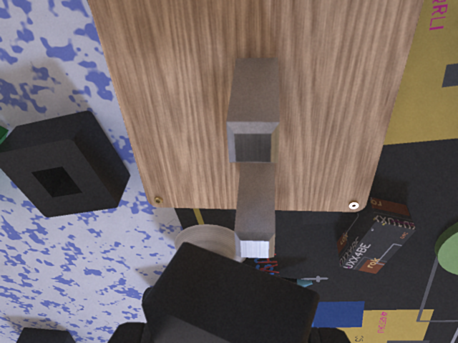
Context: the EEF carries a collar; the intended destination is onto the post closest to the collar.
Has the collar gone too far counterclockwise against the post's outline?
No
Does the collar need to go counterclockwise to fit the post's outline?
Yes
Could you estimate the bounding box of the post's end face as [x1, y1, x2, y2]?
[240, 240, 268, 258]
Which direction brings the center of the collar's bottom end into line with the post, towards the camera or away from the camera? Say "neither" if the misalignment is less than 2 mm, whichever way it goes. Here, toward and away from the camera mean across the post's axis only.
Away
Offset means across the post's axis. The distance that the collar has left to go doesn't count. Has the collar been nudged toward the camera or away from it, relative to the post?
Toward it
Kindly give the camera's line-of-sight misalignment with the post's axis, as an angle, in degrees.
54
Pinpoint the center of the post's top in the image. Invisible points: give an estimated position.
(254, 249)
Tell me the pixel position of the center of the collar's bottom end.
(245, 301)
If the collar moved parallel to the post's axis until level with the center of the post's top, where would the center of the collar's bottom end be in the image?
(248, 241)
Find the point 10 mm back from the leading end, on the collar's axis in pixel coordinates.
(230, 334)
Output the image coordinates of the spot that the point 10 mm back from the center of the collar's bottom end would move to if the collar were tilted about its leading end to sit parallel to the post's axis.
(243, 337)
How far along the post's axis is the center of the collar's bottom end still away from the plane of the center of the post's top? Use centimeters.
2.1 cm
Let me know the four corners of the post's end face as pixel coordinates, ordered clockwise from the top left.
(240, 240), (268, 241), (268, 258), (241, 257)
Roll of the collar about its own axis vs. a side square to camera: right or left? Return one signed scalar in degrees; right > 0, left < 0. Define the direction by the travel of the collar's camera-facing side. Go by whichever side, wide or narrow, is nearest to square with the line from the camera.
-10
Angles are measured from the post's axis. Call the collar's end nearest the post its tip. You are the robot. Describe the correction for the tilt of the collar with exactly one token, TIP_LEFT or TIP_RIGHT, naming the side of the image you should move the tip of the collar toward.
TIP_LEFT
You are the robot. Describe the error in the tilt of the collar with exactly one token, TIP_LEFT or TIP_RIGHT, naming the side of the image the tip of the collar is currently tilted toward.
TIP_RIGHT
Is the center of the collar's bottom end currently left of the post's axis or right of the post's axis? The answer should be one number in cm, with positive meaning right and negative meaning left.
-0.2
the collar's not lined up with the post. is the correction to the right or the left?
to the right
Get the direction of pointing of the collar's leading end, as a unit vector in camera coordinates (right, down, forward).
[0.41, -0.62, 0.67]
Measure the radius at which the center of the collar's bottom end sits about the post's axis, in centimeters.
0.5
